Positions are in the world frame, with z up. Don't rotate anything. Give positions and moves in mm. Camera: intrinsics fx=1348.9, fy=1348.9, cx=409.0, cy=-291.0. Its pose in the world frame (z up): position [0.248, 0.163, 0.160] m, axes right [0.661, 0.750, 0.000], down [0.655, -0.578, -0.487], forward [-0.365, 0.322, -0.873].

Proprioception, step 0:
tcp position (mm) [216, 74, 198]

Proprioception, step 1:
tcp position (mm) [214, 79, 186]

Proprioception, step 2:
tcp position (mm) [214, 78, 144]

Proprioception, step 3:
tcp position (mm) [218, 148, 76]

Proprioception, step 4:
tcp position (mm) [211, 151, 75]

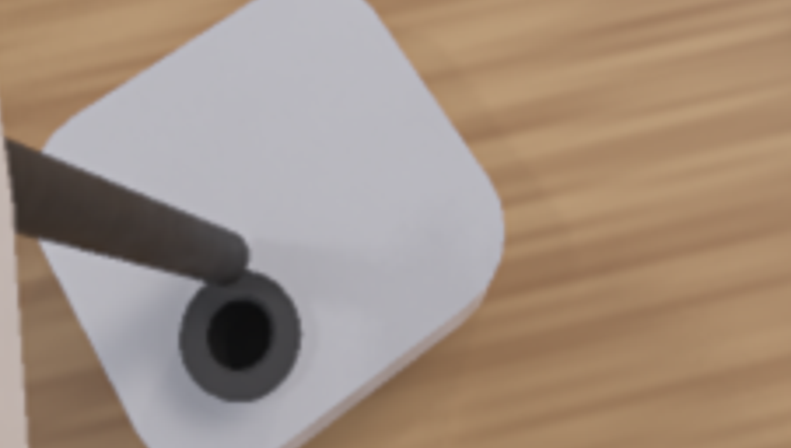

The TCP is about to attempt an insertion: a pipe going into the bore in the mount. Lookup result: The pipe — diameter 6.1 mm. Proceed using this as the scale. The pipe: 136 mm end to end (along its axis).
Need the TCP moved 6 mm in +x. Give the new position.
[217, 151, 75]
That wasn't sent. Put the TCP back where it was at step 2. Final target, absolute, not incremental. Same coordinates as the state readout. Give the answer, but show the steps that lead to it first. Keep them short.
Now at [211, 151, 75]
Move by [3, -73, 69]
x: 211 + 3 = 214
y: 151 - 73 = 78
z: 75 + 69 = 144
=> [214, 78, 144]
